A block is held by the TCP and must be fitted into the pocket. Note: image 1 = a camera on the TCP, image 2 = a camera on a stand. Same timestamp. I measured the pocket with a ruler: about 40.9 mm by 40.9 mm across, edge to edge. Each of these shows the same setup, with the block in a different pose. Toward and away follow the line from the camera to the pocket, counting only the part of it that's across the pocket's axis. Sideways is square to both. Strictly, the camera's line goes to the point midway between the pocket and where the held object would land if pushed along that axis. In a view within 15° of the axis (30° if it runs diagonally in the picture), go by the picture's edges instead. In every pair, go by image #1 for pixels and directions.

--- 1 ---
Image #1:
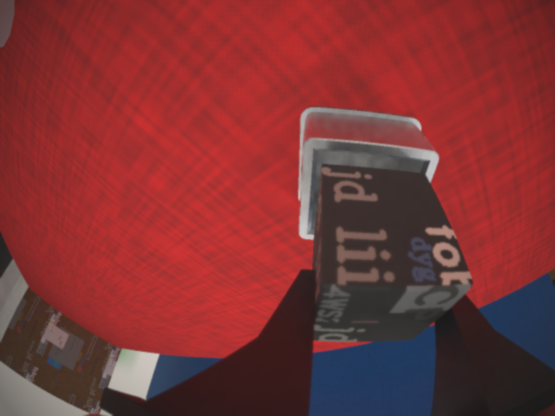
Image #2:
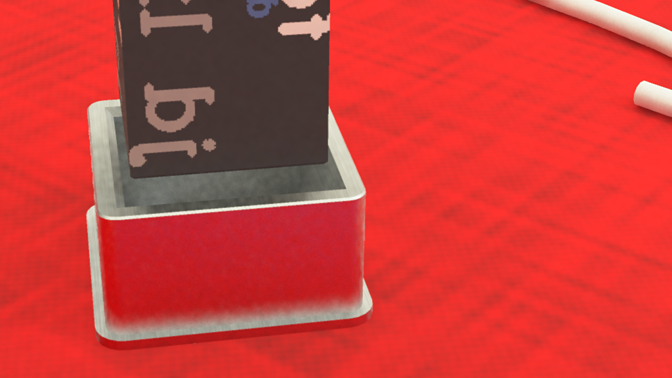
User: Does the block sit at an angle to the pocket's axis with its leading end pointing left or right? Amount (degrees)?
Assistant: 0°
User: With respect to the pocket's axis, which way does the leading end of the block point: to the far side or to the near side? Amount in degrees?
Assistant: 0°
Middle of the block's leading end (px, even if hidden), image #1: (365, 207)
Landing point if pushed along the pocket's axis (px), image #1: (364, 201)

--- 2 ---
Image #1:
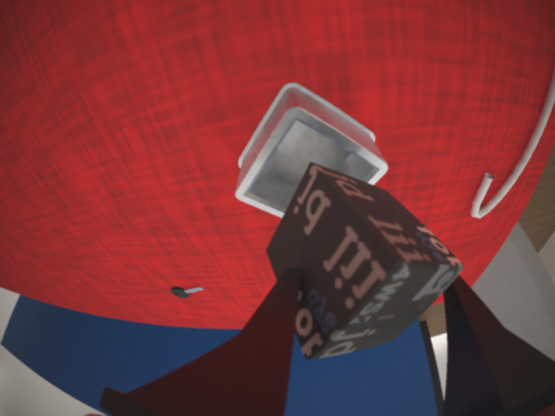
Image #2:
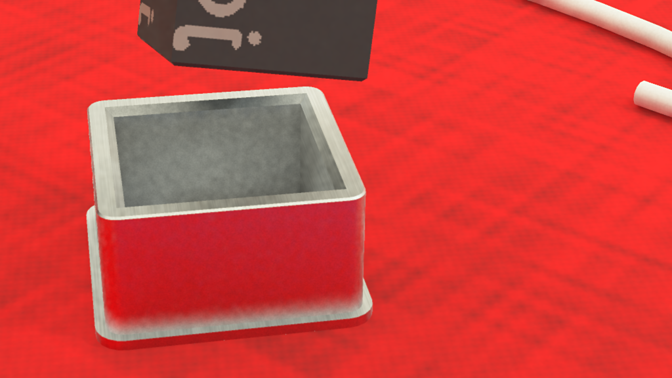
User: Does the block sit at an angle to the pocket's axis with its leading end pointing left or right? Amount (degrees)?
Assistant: 18° left
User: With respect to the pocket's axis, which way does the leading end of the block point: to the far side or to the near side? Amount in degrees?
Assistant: 5° to the far side
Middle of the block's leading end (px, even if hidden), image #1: (327, 218)
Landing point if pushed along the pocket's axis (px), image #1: (322, 187)

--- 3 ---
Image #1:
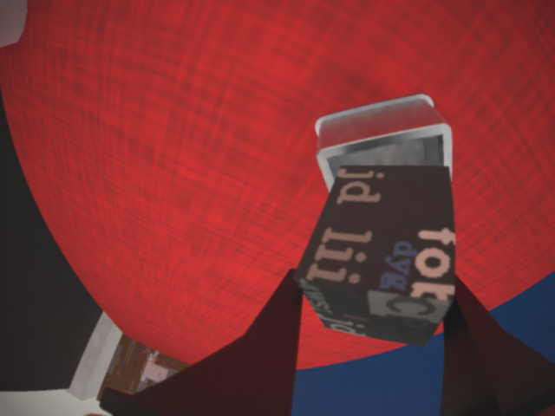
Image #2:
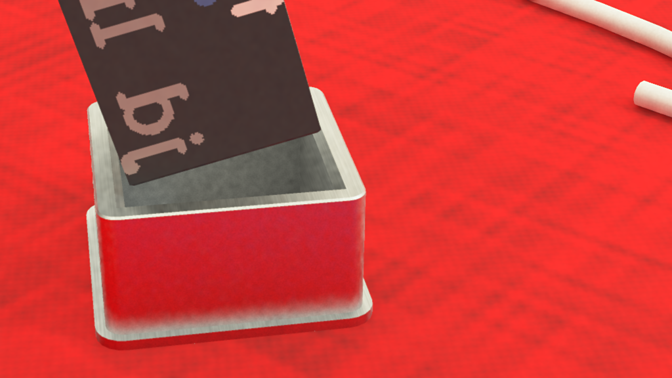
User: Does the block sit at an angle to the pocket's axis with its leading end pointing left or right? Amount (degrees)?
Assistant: 15° right
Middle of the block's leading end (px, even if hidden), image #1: (396, 204)
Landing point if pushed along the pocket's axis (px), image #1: (393, 192)

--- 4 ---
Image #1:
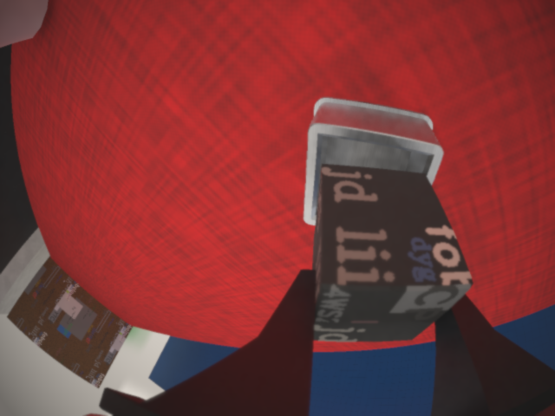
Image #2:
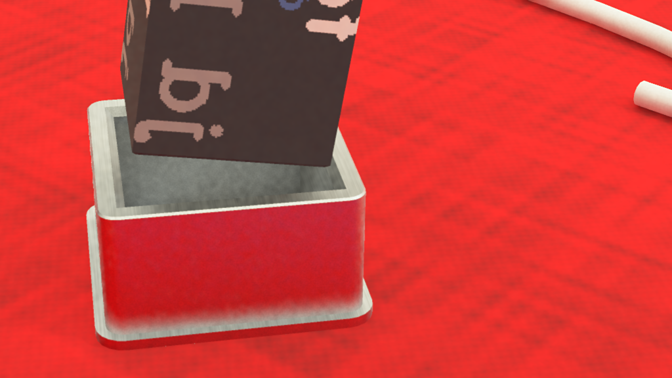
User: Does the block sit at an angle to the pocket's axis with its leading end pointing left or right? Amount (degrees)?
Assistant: 9° left
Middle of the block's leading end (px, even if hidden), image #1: (365, 207)
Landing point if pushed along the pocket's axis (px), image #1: (365, 195)
